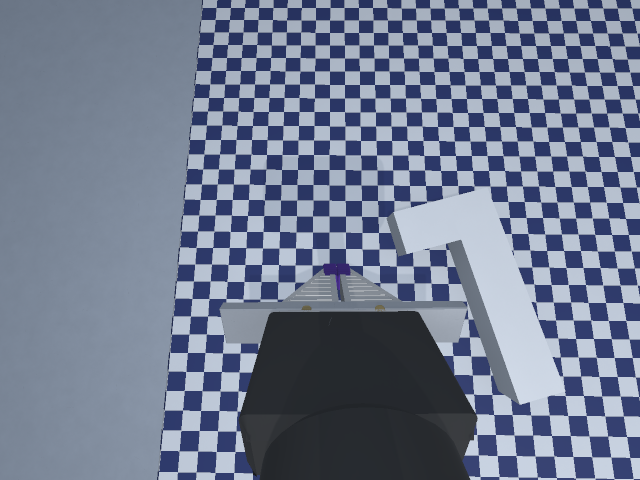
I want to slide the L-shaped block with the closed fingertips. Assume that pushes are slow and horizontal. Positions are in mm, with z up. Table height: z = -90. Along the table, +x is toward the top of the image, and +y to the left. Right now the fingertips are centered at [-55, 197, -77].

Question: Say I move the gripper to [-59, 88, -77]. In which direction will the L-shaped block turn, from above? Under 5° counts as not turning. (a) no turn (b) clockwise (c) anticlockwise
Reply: a
